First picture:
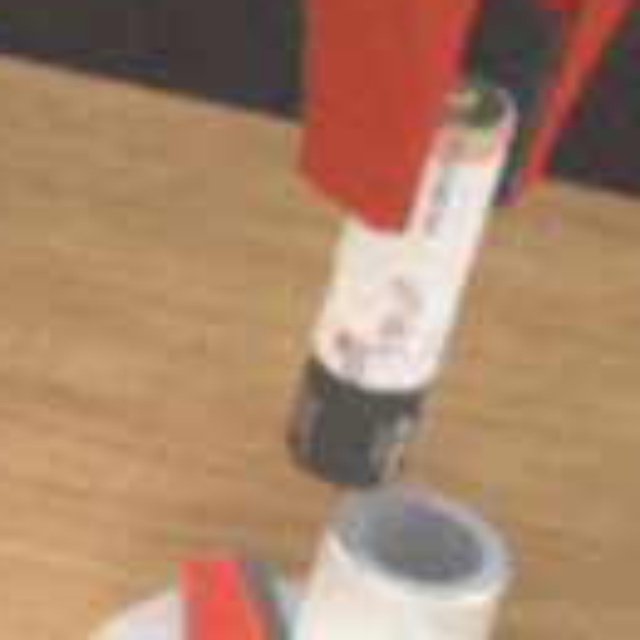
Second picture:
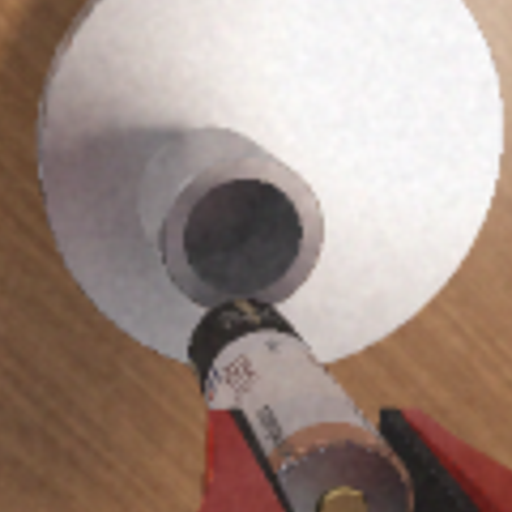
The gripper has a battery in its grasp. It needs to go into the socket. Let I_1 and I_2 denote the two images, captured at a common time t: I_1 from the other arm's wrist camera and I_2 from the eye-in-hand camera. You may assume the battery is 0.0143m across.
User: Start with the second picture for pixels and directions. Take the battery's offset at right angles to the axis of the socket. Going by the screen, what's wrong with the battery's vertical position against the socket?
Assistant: It's low
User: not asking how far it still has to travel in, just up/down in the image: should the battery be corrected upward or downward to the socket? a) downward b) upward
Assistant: b
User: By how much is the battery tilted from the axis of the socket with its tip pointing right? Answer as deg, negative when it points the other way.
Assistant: 0
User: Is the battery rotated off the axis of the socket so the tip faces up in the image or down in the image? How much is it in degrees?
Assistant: 0 degrees
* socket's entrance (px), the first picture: (419, 542)
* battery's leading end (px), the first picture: (342, 455)
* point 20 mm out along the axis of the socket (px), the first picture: (464, 406)
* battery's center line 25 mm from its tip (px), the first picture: (394, 285)
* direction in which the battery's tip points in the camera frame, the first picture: [-0.13, 0.79, 0.60]
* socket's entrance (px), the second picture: (242, 237)
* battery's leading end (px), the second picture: (241, 349)
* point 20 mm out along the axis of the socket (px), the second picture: (275, 274)
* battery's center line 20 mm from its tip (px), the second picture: (272, 400)
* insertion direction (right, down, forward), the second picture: [0.01, -0.31, 0.95]
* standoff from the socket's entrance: 2.4 mm
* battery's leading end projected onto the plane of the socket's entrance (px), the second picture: (237, 344)
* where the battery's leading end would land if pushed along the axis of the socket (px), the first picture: (337, 471)
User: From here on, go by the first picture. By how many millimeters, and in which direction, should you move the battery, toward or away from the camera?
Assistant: 9.1 mm toward the camera
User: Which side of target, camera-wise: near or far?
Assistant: Far.
